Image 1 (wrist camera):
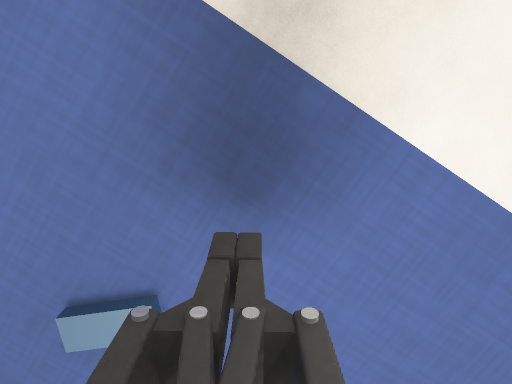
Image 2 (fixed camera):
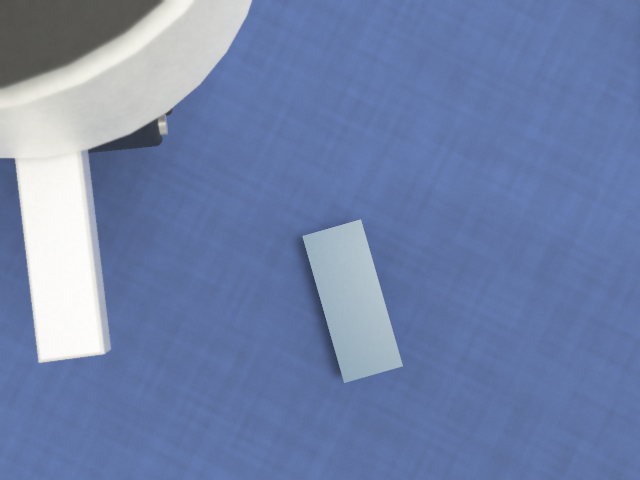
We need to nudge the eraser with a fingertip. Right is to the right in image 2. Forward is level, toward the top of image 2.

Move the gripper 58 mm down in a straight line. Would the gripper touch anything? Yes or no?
Yes
